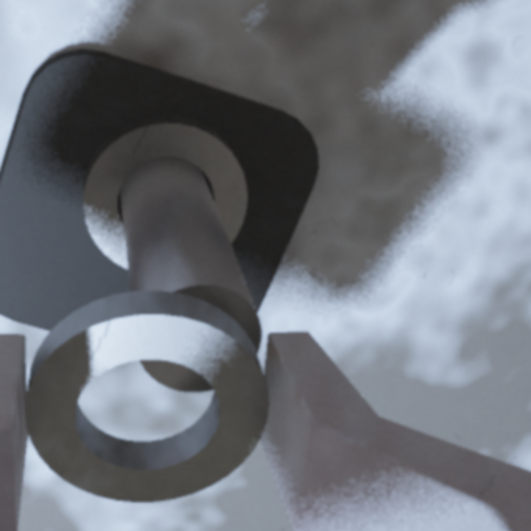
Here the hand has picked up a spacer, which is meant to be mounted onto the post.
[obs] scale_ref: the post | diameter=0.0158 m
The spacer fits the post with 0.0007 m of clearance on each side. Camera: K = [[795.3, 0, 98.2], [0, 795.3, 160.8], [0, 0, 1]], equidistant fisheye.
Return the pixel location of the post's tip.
(199, 341)
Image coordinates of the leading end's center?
(145, 389)
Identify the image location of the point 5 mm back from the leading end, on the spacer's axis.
(147, 414)
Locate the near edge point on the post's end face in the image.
(191, 286)
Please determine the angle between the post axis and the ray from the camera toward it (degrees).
33
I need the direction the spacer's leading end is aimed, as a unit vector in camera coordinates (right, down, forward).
[0.00, -0.35, 0.93]
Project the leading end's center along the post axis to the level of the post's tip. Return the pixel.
(144, 381)
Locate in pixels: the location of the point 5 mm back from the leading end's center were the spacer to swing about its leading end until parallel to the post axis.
(148, 413)
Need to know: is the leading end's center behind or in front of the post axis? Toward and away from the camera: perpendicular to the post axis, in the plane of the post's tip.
Behind
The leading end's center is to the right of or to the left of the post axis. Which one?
Left
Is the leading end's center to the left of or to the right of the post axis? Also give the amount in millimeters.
8 mm left
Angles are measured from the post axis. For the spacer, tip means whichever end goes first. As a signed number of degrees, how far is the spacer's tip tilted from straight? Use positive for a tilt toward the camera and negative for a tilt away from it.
+2°
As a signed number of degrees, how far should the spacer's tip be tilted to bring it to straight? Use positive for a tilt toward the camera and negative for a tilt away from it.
-2°
